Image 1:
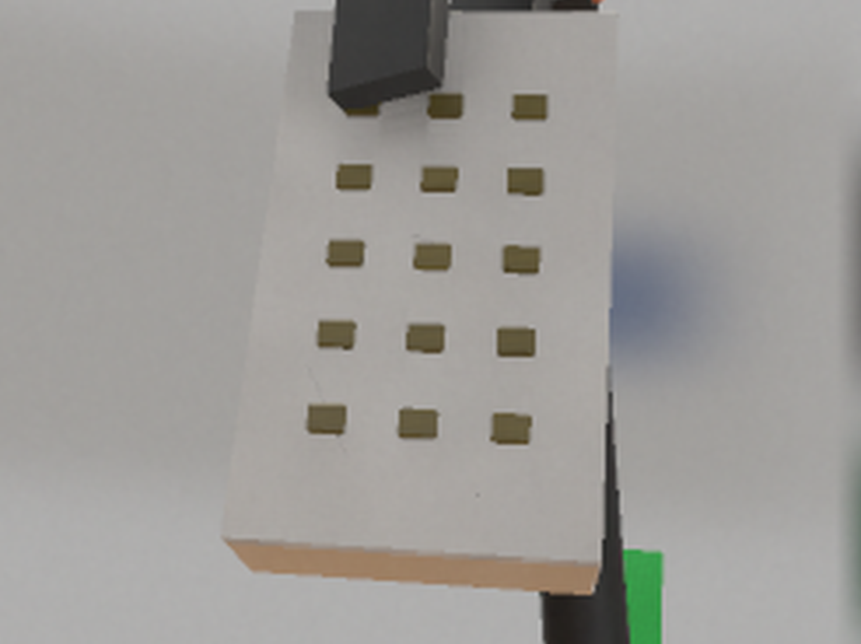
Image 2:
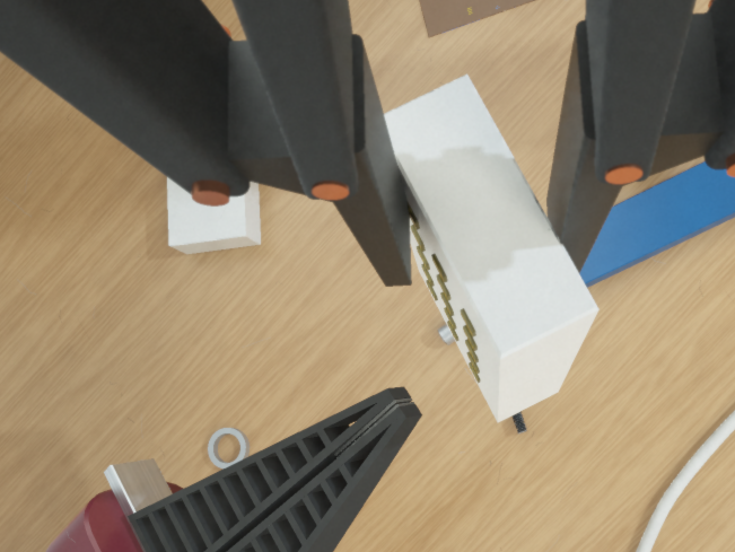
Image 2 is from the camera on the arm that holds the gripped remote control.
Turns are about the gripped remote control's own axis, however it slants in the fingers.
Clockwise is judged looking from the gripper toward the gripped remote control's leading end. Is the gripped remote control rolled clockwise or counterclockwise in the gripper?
counterclockwise
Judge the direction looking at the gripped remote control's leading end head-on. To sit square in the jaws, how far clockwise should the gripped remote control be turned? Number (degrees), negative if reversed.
-24
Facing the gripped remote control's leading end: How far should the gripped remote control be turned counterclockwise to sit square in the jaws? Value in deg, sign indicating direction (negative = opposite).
24
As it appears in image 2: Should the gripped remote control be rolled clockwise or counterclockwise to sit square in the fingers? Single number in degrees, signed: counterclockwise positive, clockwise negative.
-24
